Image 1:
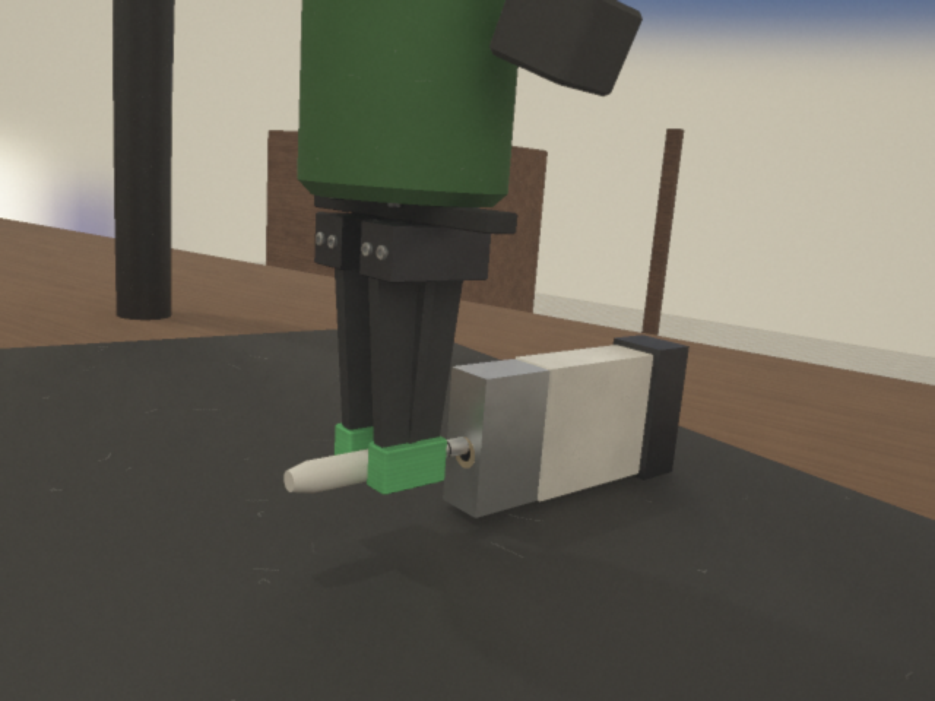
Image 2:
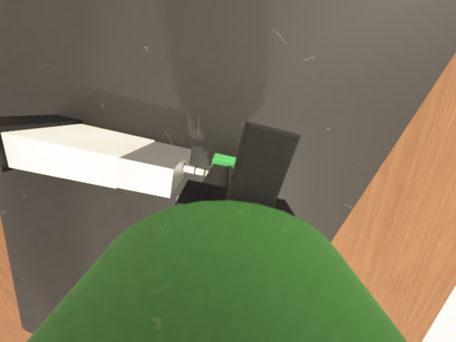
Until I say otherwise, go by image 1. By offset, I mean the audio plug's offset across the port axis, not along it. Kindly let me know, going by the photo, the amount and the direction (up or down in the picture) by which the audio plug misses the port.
Up, 2.7 mm
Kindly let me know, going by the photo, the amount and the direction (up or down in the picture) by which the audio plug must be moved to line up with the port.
Down, 2.7 mm
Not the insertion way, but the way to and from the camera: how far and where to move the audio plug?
1.4 mm farther from the camera
